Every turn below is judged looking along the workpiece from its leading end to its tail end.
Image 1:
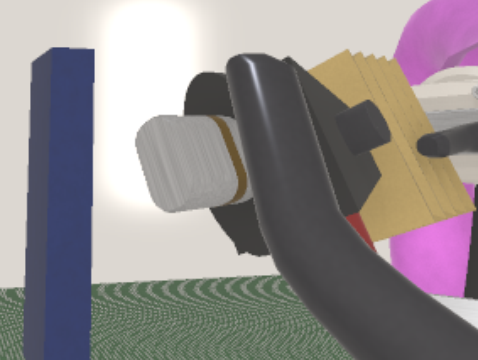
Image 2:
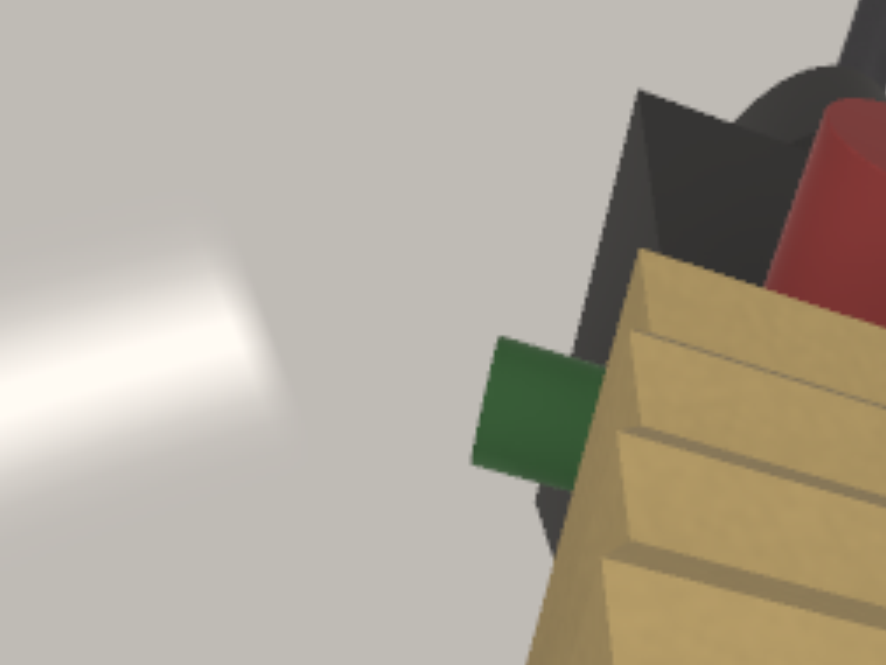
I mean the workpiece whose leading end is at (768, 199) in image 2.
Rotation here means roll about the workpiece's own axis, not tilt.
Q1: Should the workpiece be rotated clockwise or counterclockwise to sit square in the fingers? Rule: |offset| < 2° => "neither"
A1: clockwise
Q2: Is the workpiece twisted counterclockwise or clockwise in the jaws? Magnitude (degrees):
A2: counterclockwise, 20.0°
